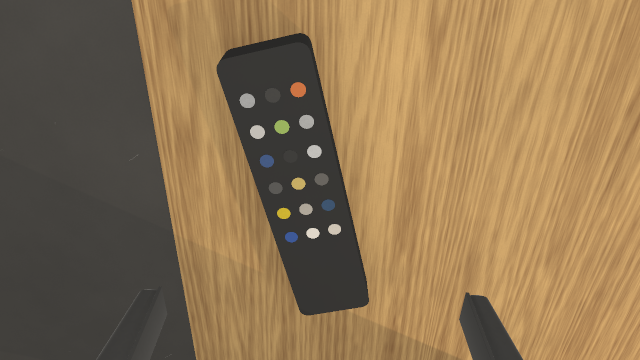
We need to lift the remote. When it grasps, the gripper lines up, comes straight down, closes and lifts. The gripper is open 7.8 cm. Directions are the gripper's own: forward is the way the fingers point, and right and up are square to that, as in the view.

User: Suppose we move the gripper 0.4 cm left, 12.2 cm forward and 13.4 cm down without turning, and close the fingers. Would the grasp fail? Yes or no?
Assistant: Yes
